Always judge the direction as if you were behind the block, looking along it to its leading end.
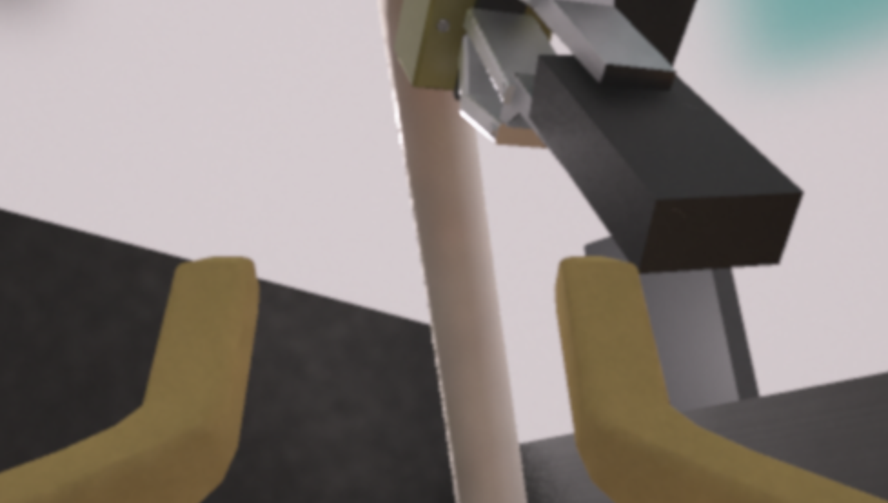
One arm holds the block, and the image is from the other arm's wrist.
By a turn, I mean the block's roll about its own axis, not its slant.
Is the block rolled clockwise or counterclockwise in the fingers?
Clockwise
